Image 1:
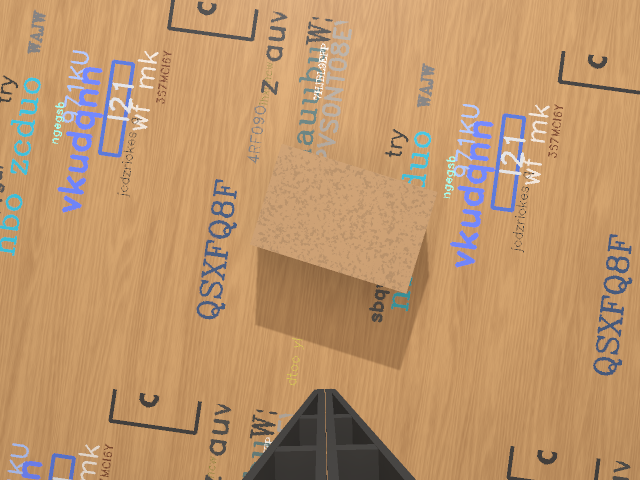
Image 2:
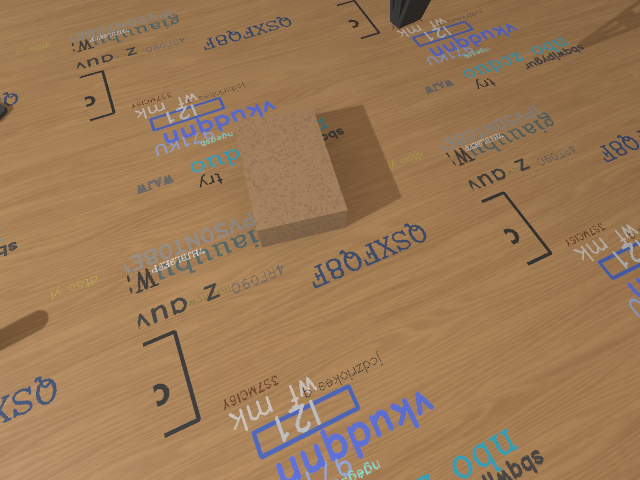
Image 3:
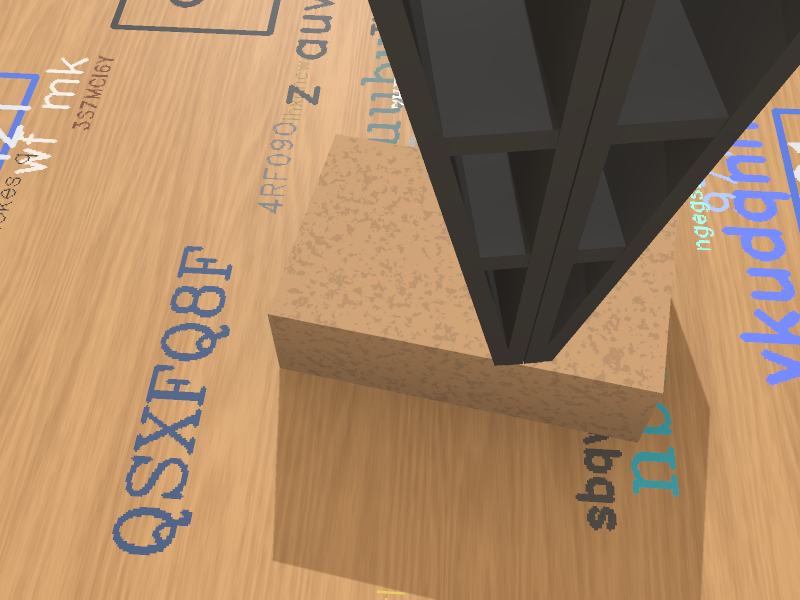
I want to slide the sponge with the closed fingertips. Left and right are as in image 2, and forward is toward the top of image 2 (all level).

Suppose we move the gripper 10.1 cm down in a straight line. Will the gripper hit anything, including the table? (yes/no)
no
